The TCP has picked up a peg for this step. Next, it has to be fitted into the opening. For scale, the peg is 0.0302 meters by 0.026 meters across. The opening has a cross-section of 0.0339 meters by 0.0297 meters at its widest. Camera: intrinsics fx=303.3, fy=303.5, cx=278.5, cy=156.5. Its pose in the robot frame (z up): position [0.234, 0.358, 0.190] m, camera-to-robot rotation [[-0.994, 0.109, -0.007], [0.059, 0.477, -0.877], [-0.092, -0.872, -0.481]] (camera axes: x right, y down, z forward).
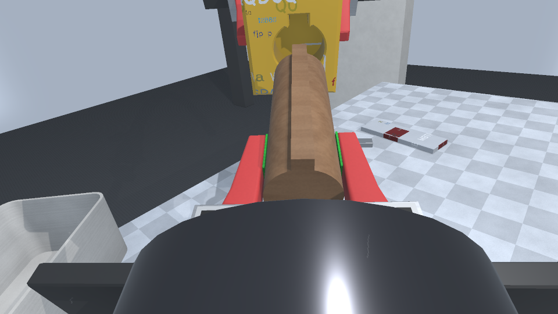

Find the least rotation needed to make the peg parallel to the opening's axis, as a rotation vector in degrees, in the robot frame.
[0, 0, 0]
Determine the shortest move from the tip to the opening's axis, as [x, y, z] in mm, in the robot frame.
[-0.1, 0.4, 1.5]
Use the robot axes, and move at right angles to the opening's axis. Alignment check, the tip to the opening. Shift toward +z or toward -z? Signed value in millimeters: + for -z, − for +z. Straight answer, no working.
-1.5
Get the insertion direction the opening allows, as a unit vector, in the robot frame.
[-0.12, -0.96, 0.24]
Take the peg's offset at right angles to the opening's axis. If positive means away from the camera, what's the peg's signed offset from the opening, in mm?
+1.5 mm
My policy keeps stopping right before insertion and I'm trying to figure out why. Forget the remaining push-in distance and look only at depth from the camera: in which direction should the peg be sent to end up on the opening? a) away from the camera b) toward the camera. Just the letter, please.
b
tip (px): [299, 77]
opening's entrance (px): [299, 49]
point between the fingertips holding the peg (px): [301, 139]
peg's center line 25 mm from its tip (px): [300, 104]
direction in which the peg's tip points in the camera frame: [0.04, -0.68, 0.73]
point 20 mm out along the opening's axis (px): [299, 65]
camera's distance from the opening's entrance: 18.6 cm
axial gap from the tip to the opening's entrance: 29.3 mm
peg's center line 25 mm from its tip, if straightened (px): [300, 104]
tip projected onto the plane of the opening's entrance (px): [299, 52]
